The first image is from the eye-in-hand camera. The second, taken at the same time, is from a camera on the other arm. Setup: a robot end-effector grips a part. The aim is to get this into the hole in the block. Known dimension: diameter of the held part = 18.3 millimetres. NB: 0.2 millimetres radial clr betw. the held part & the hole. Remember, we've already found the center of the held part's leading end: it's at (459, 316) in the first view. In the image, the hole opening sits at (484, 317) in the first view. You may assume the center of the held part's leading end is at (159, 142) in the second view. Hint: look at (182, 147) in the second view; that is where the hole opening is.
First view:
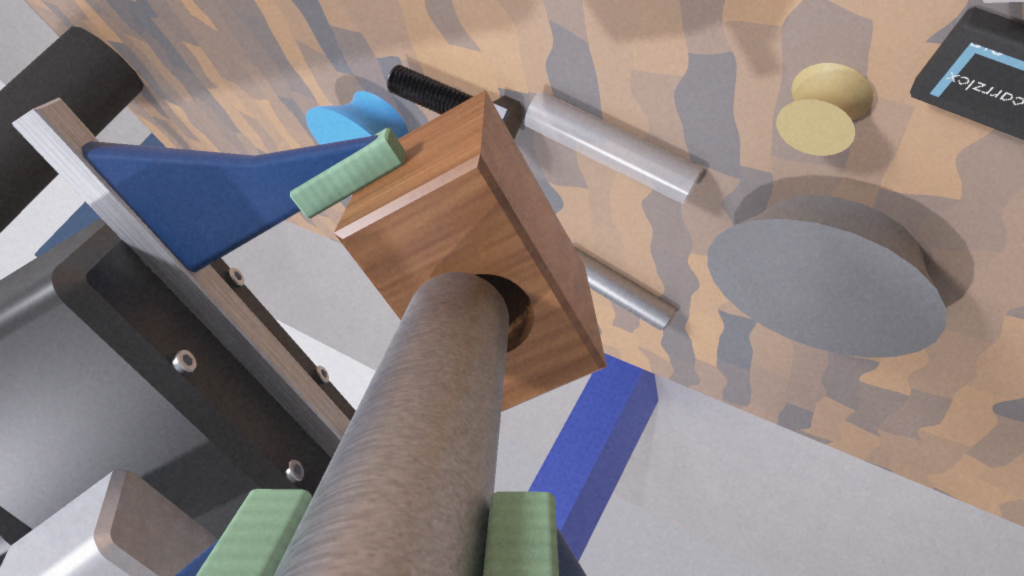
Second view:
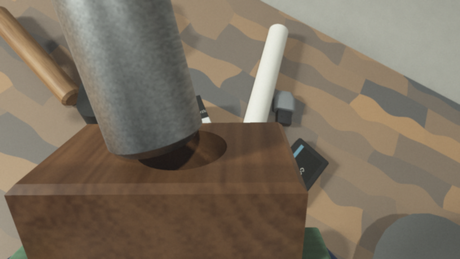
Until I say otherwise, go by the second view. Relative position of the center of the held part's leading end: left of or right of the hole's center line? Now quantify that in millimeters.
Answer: left, 4 mm
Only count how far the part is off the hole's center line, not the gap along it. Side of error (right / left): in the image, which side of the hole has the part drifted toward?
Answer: Left
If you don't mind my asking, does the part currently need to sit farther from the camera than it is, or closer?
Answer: farther
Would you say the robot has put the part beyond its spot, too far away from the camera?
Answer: No
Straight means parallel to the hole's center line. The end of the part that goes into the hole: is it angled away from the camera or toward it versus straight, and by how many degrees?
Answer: Toward the camera, 6°
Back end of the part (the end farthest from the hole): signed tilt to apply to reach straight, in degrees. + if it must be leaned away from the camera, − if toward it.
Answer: -6°
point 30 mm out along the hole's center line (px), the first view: (479, 428)
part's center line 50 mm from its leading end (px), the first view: (412, 482)
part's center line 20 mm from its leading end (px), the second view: (126, 38)
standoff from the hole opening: 3 mm
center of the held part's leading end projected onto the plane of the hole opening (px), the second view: (160, 154)
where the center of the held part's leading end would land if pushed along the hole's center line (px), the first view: (460, 308)
